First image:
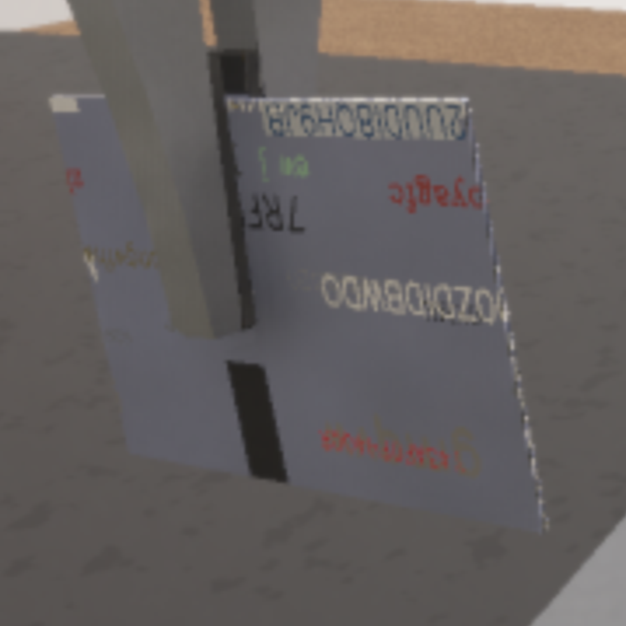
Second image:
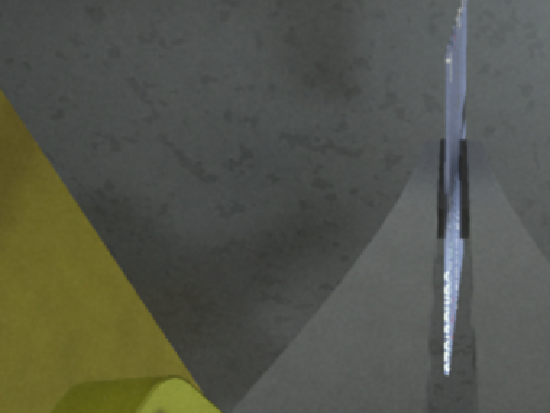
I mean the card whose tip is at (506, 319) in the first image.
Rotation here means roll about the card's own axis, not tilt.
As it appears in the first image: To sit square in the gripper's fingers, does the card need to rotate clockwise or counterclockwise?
Clockwise

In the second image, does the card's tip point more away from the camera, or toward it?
Away

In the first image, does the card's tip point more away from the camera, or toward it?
Toward

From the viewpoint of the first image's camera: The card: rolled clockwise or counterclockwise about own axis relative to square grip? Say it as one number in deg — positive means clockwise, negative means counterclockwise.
-5
